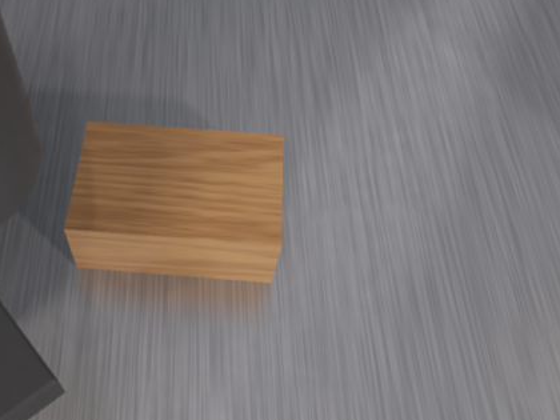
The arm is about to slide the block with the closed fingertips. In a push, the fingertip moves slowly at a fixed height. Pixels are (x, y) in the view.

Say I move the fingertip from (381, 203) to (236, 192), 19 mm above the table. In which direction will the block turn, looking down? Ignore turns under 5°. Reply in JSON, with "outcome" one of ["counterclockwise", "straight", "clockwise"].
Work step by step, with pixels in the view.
In the view, it goes mostly left.
The center of mass is at (179, 201). Projected to the push's height, it's at (178, 187).
The push's line passes through the center of mass.
Pushing left, through the center of mass, slides it with almost no turn.
Answer: {"outcome": "straight"}
